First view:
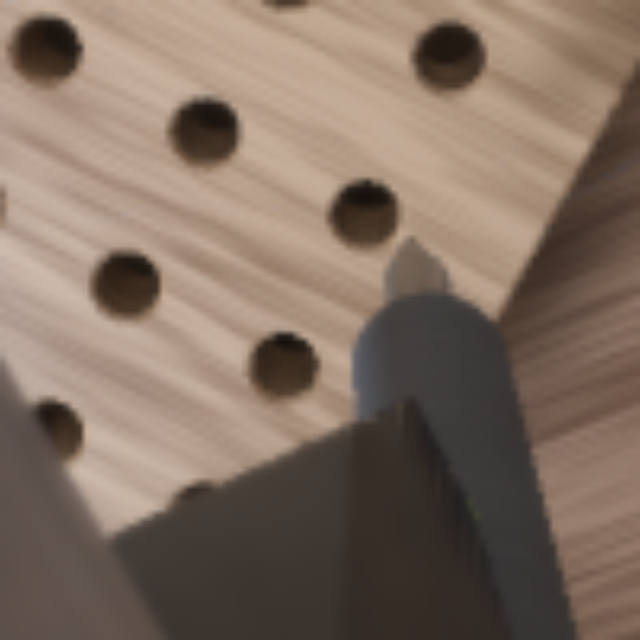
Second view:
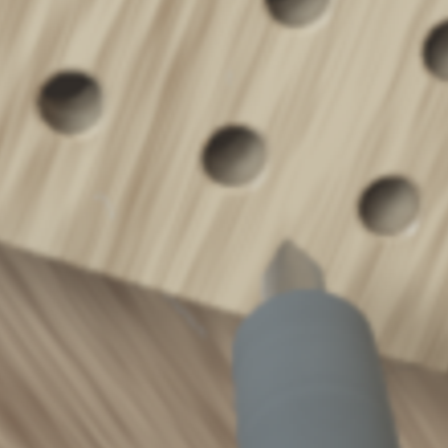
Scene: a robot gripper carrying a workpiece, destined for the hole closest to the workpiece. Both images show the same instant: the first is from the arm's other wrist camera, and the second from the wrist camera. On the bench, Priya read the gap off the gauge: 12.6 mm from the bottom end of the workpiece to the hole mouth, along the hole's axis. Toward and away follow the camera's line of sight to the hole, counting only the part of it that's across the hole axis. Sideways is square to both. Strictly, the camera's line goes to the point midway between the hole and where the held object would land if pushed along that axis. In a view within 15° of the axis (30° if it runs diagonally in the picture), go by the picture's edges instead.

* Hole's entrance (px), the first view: [367, 215]
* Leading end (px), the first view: [409, 239]
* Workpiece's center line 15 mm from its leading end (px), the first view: [424, 332]
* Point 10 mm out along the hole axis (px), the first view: [365, 250]
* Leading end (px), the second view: [286, 241]
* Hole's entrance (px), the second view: [235, 158]
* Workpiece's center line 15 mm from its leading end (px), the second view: [299, 326]
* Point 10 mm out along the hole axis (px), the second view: [255, 195]
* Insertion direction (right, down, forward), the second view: [-0.11, -0.19, 0.98]
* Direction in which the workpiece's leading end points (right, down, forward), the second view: [0.02, -0.26, 0.97]
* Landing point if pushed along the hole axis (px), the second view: [258, 191]
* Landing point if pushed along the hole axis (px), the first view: [407, 195]
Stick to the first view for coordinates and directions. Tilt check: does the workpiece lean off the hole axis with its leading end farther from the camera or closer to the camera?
Closer
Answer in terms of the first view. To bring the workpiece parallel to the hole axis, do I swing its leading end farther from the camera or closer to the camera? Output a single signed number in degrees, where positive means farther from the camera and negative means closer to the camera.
+8
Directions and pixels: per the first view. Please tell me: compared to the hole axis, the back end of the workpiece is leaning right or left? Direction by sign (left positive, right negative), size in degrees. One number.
-3
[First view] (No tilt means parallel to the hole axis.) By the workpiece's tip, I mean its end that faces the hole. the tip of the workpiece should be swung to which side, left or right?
right
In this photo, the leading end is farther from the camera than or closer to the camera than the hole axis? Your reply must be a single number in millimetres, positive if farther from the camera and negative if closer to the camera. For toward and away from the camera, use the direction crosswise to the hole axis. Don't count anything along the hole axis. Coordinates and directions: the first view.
-2
